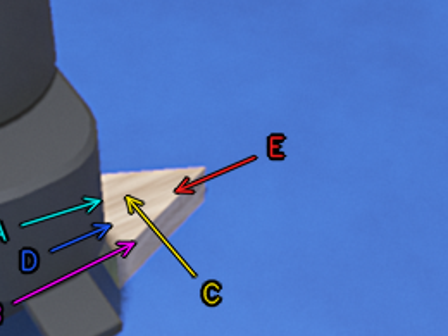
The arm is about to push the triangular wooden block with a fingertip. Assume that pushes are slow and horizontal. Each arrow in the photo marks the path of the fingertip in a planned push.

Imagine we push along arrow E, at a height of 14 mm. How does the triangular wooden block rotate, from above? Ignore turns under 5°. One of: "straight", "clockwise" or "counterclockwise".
straight

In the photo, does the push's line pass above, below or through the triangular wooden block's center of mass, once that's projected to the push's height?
Through it

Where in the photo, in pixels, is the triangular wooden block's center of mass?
[130, 216]

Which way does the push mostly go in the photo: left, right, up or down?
left

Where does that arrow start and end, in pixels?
From [254, 157] to [177, 190]
